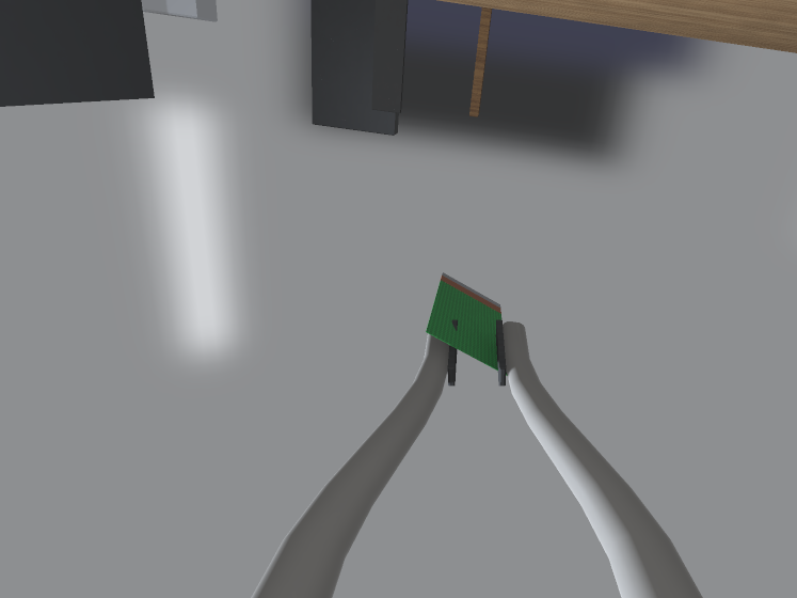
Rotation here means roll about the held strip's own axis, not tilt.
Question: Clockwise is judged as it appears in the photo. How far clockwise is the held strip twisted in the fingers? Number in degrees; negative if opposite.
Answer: +31

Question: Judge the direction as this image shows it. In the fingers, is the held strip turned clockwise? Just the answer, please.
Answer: Yes
